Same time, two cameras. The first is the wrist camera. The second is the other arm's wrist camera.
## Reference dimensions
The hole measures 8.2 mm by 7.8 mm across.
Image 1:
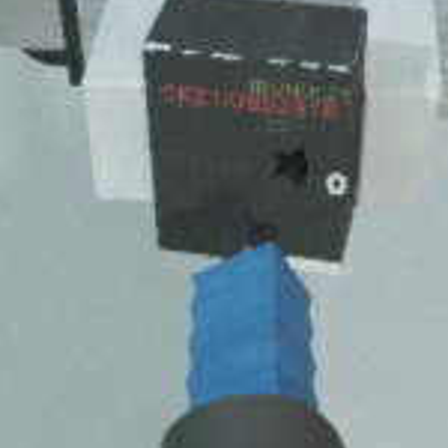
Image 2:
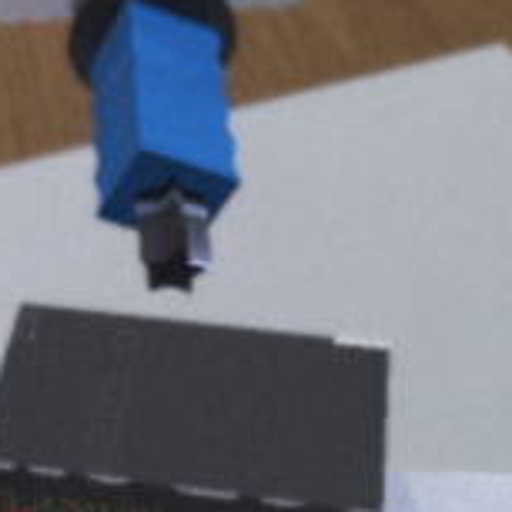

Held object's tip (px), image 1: (251, 232)
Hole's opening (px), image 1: (293, 167)
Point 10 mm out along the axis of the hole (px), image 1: (280, 208)
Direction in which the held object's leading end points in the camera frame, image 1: [0.02, -0.69, 0.72]
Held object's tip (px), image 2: (174, 273)
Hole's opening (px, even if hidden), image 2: (121, 443)
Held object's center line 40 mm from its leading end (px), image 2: (151, 38)
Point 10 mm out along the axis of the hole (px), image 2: (139, 360)
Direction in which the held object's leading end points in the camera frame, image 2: [0.02, 0.69, -0.72]
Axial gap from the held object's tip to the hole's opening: 1.94 cm
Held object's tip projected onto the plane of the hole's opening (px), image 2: (143, 427)
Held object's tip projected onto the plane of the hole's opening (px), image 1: (279, 149)

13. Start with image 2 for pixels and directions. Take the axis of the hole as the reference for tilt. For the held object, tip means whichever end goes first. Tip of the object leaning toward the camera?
Yes

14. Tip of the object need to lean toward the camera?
No

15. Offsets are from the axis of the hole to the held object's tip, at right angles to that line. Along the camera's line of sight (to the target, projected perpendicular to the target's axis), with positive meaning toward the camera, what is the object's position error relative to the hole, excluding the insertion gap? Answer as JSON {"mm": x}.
{"mm": 3.2}

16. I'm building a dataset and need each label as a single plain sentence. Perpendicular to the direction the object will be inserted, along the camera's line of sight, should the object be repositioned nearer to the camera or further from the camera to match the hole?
It should be repositioned further from the camera.

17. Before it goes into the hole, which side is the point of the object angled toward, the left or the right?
It's angled toward the right.

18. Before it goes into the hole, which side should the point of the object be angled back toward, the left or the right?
It should be angled back toward the left.

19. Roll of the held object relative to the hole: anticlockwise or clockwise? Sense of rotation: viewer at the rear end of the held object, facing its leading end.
Anticlockwise
